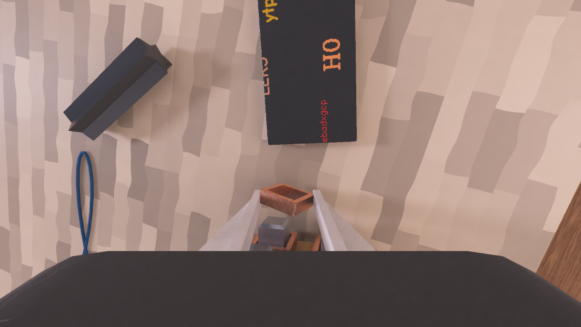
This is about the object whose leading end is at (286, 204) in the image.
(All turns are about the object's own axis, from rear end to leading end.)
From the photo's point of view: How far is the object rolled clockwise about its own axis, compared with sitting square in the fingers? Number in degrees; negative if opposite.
31

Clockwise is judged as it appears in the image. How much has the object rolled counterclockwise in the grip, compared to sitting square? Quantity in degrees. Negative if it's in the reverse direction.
-31
